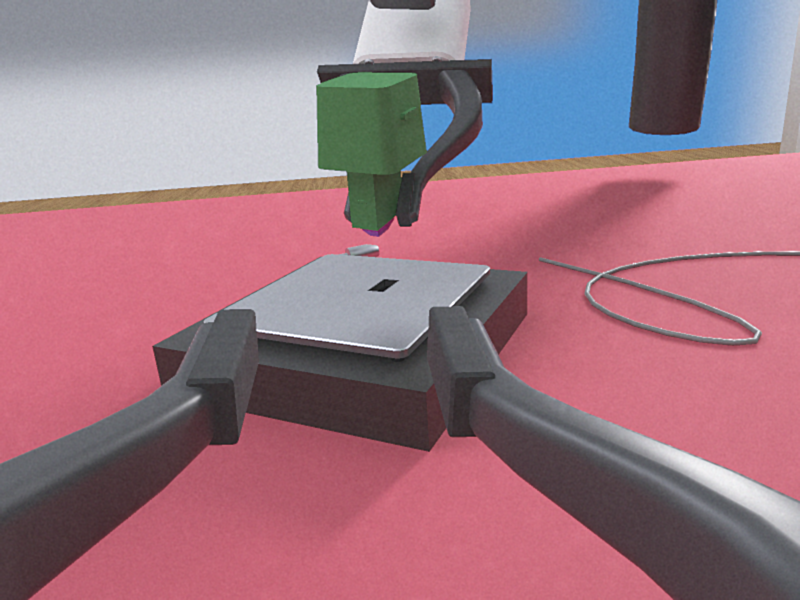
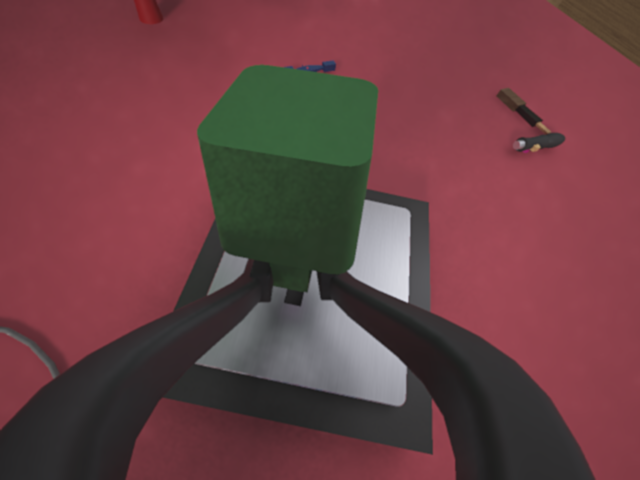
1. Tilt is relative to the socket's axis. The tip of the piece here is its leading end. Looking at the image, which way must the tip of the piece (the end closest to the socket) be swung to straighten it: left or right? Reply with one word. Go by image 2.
left
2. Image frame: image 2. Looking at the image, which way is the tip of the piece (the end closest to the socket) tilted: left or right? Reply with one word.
right
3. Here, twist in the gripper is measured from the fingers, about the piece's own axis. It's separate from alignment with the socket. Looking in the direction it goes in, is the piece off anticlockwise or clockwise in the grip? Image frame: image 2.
clockwise
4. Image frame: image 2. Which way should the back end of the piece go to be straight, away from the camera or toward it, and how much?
Toward the camera, 7.3 degrees.
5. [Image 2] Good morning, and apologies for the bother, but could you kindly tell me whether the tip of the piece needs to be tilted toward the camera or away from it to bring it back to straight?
Away
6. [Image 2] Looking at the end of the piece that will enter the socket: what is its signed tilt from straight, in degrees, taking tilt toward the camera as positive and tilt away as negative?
7.3°
